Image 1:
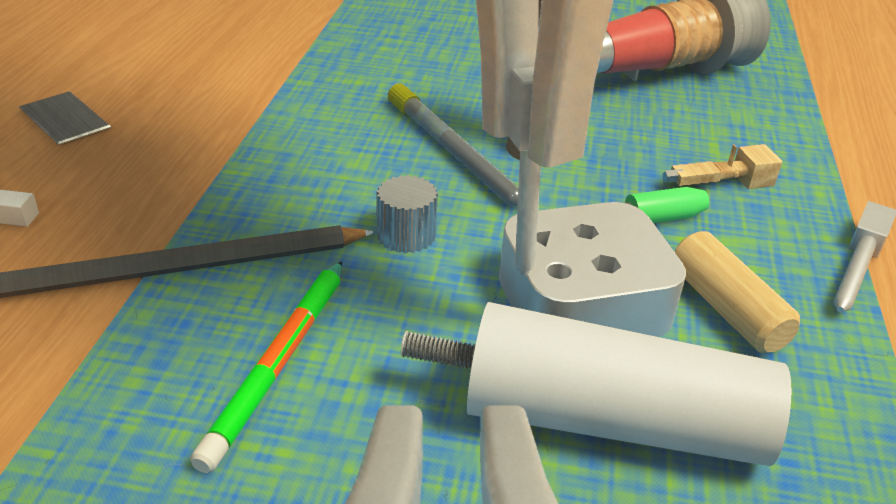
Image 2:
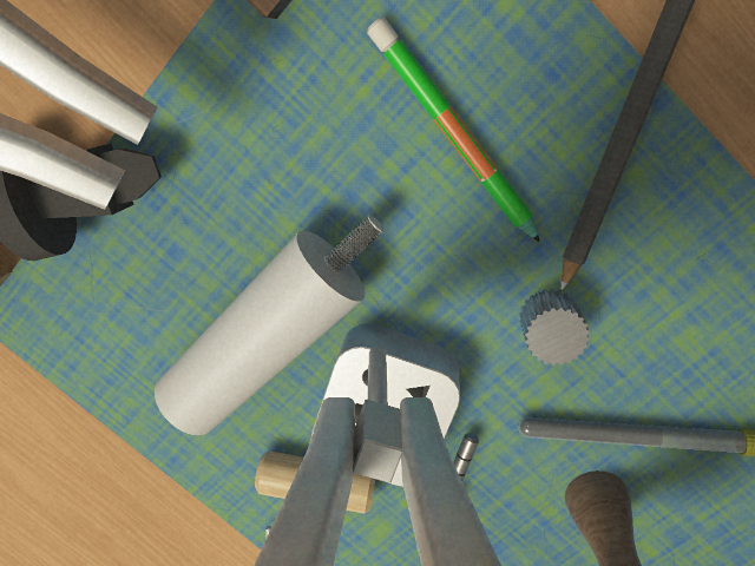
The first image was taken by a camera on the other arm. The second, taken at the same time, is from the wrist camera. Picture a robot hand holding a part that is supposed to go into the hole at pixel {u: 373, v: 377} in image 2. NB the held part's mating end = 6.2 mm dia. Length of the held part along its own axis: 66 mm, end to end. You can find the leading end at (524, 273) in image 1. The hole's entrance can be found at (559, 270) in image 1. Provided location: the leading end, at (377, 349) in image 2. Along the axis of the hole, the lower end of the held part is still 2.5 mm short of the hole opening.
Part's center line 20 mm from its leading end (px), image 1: (527, 218)
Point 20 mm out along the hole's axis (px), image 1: (566, 219)
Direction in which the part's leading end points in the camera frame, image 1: [0.00, 0.84, 0.54]
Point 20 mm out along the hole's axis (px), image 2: (366, 405)
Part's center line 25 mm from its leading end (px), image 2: (377, 384)
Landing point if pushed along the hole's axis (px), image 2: (378, 346)
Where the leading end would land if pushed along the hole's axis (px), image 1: (523, 279)

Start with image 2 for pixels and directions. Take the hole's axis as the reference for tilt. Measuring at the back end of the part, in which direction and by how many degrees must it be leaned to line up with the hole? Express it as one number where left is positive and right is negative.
+6°

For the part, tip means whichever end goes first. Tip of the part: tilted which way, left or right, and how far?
6° to the left

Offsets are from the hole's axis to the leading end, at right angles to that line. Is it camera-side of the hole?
Yes.
